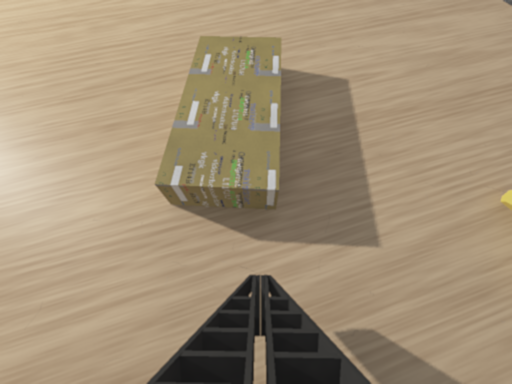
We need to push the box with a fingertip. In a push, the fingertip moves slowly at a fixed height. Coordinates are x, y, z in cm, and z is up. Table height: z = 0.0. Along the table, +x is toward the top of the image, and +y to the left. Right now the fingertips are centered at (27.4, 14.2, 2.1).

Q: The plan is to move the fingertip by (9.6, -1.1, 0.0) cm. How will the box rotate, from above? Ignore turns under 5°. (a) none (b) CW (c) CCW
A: c

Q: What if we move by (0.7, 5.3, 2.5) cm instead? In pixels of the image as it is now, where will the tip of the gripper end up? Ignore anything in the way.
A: (128, 256)

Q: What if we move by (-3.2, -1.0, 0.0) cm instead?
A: (284, 362)

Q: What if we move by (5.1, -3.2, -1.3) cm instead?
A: (310, 198)
